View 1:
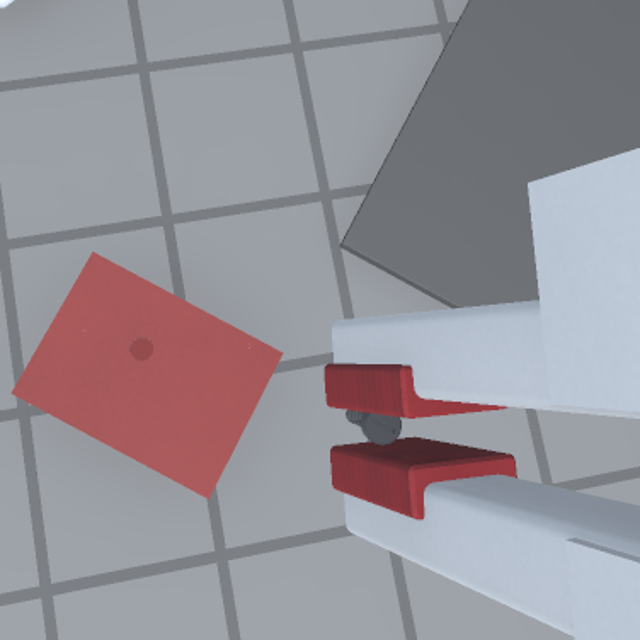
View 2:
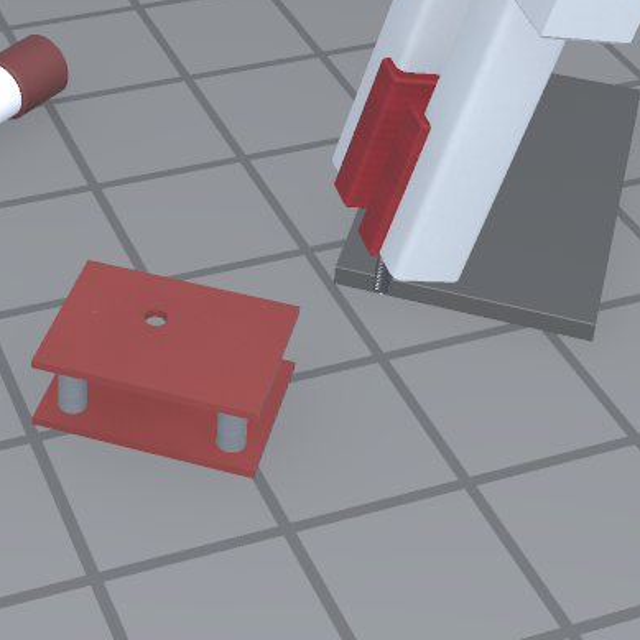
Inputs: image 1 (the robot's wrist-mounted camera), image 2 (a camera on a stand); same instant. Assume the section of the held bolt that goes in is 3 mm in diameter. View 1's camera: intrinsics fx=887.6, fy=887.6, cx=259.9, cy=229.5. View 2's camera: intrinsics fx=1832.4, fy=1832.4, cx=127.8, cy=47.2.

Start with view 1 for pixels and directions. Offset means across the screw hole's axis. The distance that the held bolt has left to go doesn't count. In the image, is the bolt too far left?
No

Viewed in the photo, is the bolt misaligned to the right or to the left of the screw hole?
Right

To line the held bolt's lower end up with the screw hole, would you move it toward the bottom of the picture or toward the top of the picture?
Up

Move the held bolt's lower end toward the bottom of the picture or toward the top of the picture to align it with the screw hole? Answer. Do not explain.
Up

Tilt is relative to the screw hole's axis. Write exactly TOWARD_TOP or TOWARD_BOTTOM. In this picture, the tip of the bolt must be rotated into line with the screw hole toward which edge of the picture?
TOWARD_BOTTOM
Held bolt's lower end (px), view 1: [353, 414]
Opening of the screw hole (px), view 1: [141, 348]
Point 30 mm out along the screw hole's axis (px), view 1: [133, 336]
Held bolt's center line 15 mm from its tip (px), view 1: [374, 422]
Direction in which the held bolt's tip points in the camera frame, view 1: [-0.10, 0.13, 0.99]
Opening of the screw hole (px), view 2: [155, 317]
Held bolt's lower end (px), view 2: [381, 289]
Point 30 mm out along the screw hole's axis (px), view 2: [160, 178]
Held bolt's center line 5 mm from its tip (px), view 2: [384, 267]
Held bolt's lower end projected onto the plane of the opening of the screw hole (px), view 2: [375, 341]
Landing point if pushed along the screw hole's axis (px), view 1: [341, 413]

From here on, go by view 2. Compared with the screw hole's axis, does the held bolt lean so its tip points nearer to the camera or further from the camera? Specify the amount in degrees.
3° further
